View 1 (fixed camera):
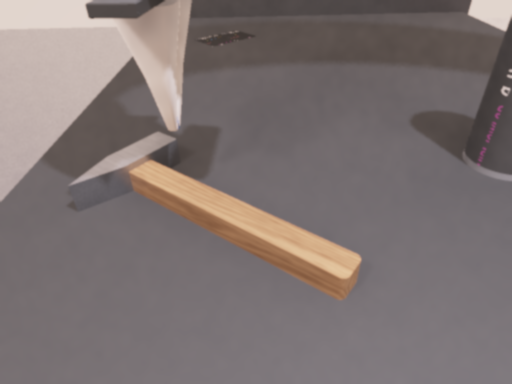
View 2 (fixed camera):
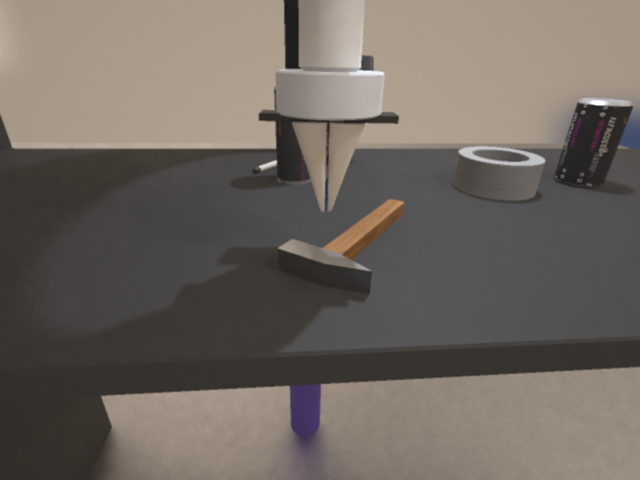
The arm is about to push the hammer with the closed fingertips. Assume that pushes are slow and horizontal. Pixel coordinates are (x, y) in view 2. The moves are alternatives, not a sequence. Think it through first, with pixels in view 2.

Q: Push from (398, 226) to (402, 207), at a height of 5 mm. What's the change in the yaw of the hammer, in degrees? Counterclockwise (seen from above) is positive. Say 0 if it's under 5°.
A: Center of mass: (324, 260)
Looking along the push, its line passes 56 mm right of the center of mass.
The fingertip meets that side 74° from head-on, so it slides along it, and the force ends up near the center of mass.
Answer: 0

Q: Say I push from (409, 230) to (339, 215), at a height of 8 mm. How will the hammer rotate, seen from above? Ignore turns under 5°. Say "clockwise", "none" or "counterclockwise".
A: Center of mass: (324, 260)
Looking along the push, its line passes 103 mm right of the center of mass.
Pushing on the right turns it counterclockwise.
Answer: counterclockwise

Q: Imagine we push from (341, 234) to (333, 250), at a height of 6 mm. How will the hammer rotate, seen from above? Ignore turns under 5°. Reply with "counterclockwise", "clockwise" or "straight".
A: Center of mass: (324, 260)
Looking along the push, its line passes 2 mm left of the center of mass.
The fingertip meets that side 74° from head-on, so it slides along it, and the force ends up left of the center of mass.
That turns it clockwise.
Answer: clockwise

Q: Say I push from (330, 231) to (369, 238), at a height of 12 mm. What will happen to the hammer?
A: Center of mass: (324, 260)
Looking along the push, its line passes 54 mm left of the center of mass.
Pushing on the left turns it clockwise.
Answer: It slides, and turns clockwise by about 25° (seen from above).

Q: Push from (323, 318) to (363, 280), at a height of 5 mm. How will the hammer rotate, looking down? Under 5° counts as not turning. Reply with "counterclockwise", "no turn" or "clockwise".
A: Center of mass: (324, 260)
Looking along the push, its line passes 40 mm right of the center of mass.
Pushing on the right turns it counterclockwise.
Answer: counterclockwise
